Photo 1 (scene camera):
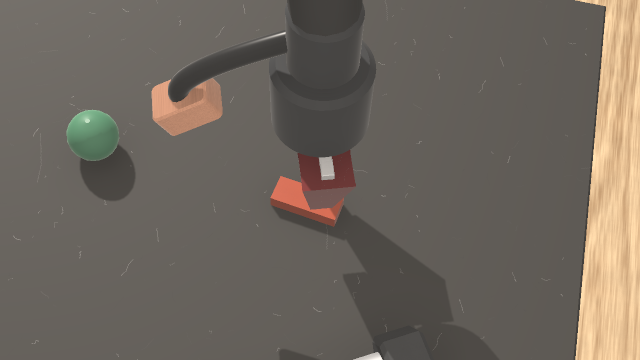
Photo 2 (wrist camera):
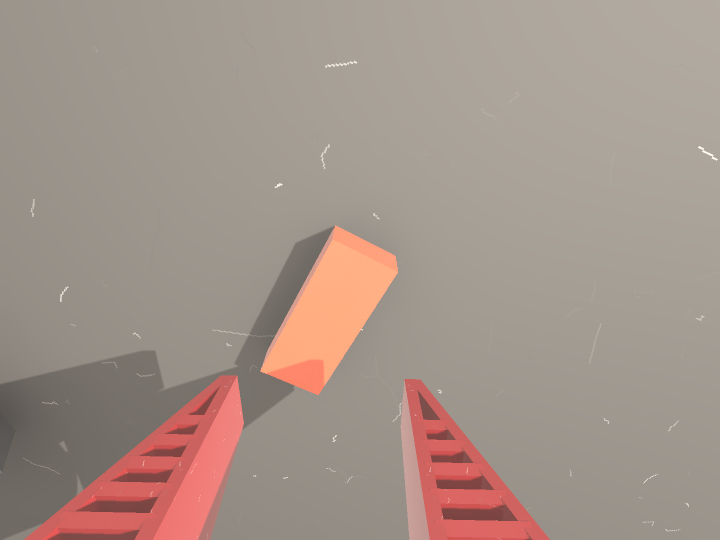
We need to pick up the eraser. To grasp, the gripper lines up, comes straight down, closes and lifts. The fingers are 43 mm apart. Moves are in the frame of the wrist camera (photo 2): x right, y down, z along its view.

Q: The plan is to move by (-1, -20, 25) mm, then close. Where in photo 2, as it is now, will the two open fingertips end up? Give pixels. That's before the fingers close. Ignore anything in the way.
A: (258, 314) and (390, 316)

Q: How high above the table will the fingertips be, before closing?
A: 6 mm

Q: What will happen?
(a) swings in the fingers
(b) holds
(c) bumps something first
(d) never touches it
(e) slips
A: b

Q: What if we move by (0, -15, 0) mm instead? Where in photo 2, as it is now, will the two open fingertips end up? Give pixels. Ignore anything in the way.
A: (240, 343) and (402, 346)

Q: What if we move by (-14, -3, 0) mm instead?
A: (187, 387) and (349, 390)
